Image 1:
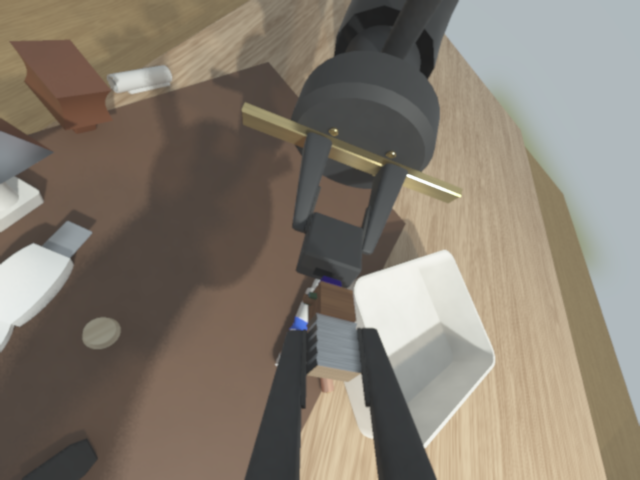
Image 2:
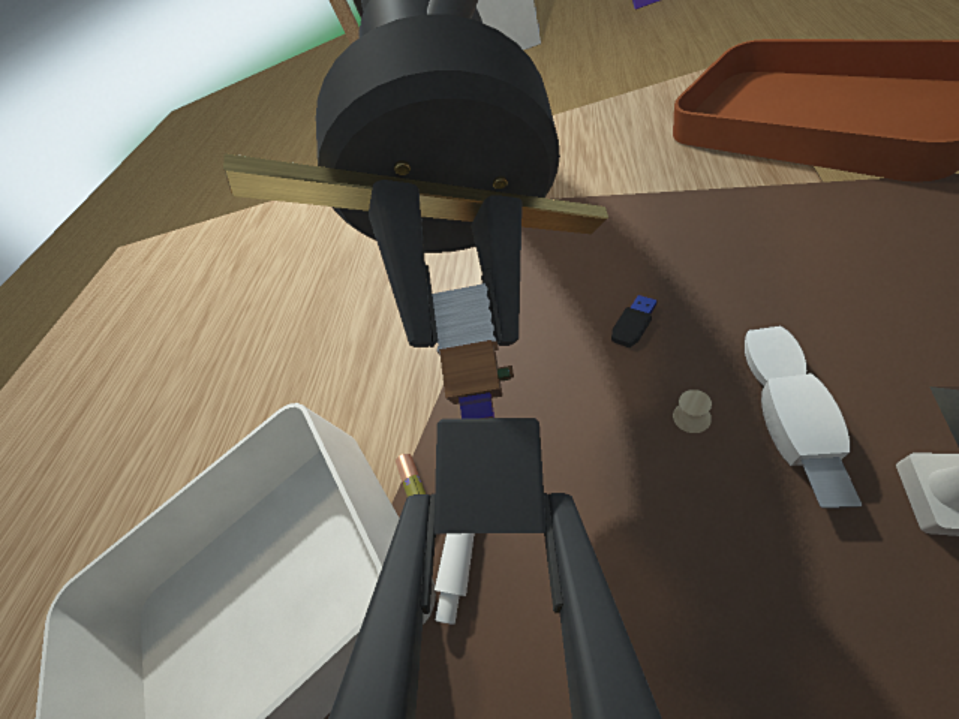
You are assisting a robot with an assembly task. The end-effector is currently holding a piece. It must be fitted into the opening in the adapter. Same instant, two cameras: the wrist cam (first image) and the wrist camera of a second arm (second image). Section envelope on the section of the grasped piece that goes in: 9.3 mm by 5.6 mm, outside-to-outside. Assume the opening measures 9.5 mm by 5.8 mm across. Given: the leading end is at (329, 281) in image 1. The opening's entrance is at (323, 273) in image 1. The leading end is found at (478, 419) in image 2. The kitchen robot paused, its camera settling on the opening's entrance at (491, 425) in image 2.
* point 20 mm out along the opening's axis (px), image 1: (317, 312)
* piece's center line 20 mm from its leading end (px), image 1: (331, 320)
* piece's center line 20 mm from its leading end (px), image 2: (469, 355)
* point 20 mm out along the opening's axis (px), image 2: (490, 360)
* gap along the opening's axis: 2.0 mm
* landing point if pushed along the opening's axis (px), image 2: (478, 426)
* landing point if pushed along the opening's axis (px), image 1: (329, 278)
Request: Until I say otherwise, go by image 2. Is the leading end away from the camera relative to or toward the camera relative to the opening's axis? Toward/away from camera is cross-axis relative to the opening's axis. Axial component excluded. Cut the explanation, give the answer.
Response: away
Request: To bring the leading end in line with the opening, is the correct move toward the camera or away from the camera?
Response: toward
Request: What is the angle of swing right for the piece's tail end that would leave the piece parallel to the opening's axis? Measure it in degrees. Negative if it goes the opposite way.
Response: +8
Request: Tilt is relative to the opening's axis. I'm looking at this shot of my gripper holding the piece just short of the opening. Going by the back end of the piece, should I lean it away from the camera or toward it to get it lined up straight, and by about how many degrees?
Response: Away from the camera, 5°
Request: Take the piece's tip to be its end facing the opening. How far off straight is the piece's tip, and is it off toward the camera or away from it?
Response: 5°, away from the camera
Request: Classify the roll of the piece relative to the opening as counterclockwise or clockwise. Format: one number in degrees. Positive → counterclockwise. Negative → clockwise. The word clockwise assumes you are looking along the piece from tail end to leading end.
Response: -7
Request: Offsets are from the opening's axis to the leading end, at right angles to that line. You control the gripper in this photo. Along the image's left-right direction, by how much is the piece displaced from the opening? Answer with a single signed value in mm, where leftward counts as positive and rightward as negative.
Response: +3.7 mm
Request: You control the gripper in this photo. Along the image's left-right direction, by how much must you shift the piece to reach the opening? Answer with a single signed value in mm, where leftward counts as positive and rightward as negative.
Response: -3.7 mm
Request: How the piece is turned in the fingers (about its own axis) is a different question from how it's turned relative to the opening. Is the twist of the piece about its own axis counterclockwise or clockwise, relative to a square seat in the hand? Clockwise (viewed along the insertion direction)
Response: clockwise
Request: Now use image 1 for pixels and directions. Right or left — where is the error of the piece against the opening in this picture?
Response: Right
